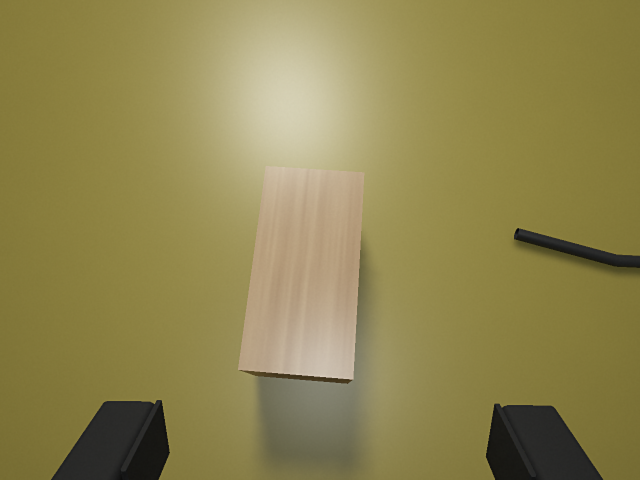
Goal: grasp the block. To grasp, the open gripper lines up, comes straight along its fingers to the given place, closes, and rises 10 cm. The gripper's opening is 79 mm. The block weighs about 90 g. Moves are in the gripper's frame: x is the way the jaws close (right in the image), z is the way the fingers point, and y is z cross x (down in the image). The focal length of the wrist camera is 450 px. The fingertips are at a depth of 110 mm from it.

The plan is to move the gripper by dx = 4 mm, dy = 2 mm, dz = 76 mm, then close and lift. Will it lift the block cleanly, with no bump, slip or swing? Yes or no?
Yes
